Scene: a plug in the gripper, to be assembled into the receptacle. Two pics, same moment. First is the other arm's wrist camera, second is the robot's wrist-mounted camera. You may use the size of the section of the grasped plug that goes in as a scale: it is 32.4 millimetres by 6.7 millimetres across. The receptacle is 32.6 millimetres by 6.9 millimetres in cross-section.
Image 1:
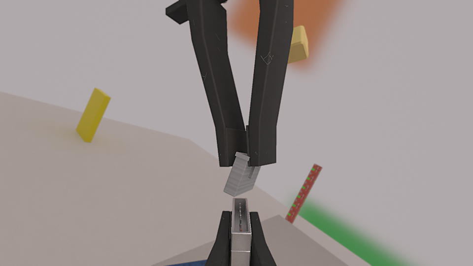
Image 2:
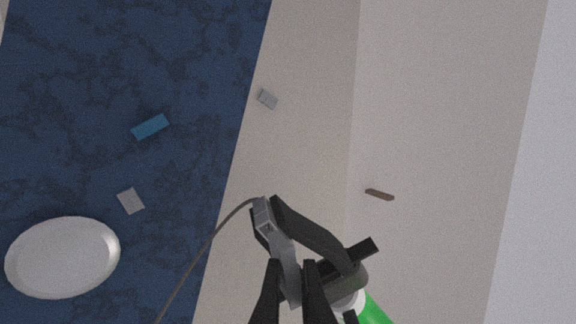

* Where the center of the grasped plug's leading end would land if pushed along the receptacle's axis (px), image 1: [238, 210]
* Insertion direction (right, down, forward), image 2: [-0.20, -0.48, 0.85]
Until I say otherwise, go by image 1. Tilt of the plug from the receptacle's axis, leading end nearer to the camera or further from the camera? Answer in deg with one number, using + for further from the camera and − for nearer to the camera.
-11
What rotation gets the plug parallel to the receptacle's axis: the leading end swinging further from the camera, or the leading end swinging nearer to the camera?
Further
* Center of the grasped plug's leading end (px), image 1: [239, 190]
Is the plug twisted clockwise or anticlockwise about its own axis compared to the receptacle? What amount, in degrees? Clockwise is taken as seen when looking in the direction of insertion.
23° clockwise
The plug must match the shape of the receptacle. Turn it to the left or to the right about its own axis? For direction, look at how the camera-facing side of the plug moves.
Right
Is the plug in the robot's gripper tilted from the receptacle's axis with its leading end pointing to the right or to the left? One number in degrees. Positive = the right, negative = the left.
-18
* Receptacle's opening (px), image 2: [277, 241]
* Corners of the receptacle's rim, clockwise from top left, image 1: [234, 198], [245, 198], [248, 231], [234, 231]
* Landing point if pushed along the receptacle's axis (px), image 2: [274, 240]
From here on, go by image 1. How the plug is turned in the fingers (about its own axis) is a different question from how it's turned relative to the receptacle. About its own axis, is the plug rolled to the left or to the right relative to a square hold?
Right
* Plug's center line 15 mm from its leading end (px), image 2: [288, 272]
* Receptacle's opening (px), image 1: [240, 212]
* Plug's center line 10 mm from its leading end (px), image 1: [245, 173]
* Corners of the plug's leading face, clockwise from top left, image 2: [266, 233], [278, 229], [287, 278], [277, 283]
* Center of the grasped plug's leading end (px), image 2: [277, 257]
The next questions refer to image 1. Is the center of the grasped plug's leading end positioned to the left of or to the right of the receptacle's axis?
Left
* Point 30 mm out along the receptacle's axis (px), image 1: [242, 160]
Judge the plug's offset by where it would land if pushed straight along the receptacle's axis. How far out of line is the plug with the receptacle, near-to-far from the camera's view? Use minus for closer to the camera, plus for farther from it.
+1.9 mm
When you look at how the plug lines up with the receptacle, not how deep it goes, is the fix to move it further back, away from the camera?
No
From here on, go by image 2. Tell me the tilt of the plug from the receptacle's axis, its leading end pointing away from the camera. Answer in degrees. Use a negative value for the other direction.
16
